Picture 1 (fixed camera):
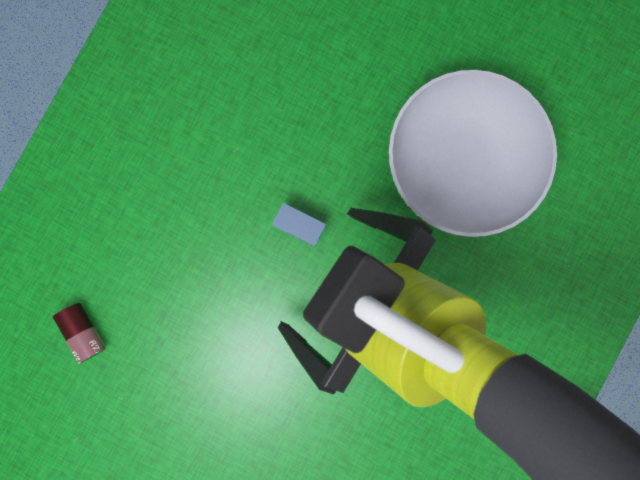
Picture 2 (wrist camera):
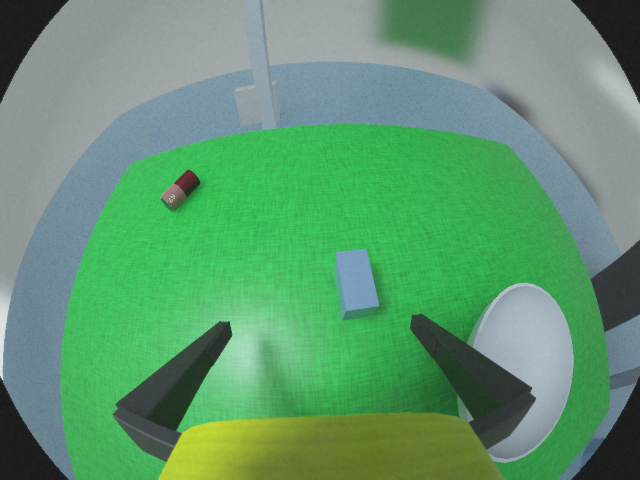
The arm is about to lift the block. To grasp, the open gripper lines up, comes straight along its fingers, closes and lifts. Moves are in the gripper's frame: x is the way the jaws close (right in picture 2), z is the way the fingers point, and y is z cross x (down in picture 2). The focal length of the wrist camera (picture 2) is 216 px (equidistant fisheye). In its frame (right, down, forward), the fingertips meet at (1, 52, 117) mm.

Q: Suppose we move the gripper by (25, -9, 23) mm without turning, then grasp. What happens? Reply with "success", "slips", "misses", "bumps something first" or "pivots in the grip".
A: success

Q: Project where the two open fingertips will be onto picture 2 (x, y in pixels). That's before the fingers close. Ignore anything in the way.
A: (275, 300) and (430, 290)

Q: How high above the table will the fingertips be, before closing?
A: 29 mm
